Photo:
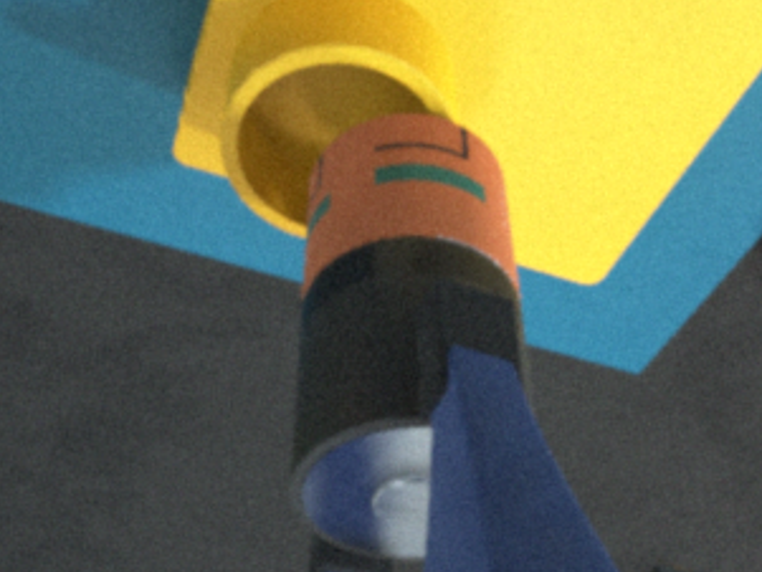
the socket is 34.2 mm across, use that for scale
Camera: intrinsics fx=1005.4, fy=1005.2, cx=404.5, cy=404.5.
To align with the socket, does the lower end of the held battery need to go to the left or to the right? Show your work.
Leading end at [407, 195], socket at [340, 154]
Gap along the axis ≈ 4.0 mm
Pushed straight in, it lands at [406, 180]
Its miss has a component of 66.9 px to the right
Scale that way ≈ 5.94 px/mm
Offset = 66.9 / 5.94 = 11.3 mm
Answer: Left
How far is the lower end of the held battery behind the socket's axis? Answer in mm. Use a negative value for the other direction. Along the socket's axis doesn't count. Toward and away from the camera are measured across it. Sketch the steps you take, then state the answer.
Leading end at [407, 195], socket at [340, 154]
Gap along the axis ≈ 4.0 mm
Pushed straight in, it lands at [406, 180]
Its miss has a component of 25.9 px away from the viewer
Scale that way ≈ 4.83 px/mm
Offset = 25.9 / 4.83 = 5.4 mm
Answer: 5.4
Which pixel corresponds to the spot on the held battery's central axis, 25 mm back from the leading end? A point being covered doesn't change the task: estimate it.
[410, 301]
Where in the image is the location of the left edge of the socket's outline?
[237, 153]
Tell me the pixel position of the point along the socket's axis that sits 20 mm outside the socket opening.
[337, 234]
